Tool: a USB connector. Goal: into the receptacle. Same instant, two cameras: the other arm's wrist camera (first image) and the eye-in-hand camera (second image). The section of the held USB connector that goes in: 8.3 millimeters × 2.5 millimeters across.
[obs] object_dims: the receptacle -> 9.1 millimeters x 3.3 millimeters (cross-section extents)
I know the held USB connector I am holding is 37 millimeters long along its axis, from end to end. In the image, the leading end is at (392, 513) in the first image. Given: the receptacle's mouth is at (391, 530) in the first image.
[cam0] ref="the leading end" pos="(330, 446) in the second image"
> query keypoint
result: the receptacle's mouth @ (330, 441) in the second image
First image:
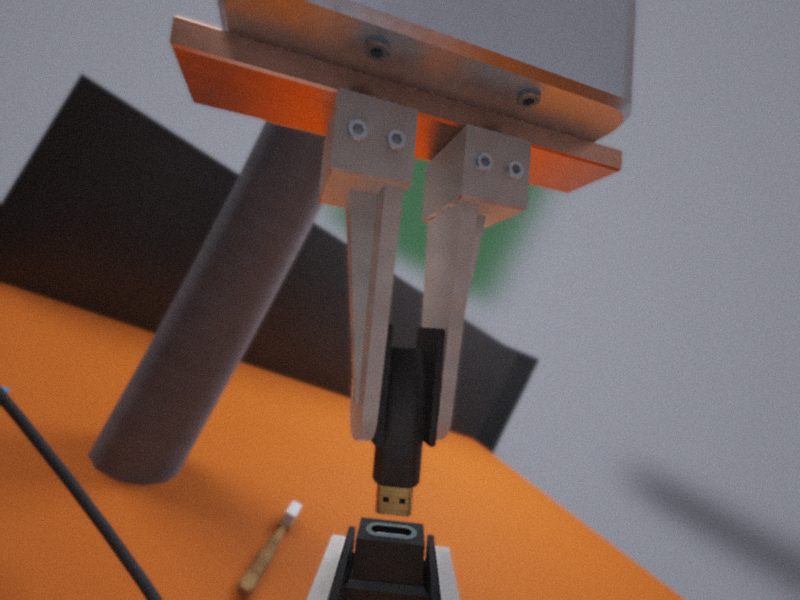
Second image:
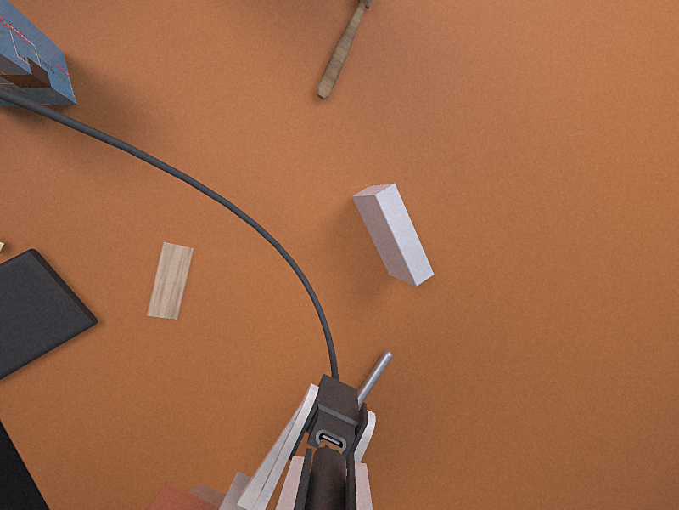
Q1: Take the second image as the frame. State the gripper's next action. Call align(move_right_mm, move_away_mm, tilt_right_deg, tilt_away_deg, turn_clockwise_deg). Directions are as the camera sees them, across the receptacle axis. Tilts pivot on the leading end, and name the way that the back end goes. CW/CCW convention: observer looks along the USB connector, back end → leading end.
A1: align(-0.1, 0.3, 0, 0, 0)
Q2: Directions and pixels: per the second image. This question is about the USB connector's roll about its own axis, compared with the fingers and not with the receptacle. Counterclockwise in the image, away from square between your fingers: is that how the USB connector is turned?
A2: No
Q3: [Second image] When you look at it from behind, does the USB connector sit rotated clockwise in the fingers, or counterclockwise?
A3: clockwise
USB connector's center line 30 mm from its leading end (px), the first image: (404, 378)
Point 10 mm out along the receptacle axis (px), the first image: (395, 484)
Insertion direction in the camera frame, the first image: [-0.09, 0.99, -0.08]
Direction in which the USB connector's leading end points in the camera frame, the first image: [-0.09, 0.99, -0.08]
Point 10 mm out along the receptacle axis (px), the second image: (329, 459)
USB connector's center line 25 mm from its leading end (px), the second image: (325, 503)
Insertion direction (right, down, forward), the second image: [0.02, 0.01, 1.00]
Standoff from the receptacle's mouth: 0.36 cm
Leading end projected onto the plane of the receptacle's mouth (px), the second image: (331, 440)
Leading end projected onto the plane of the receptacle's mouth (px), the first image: (391, 529)
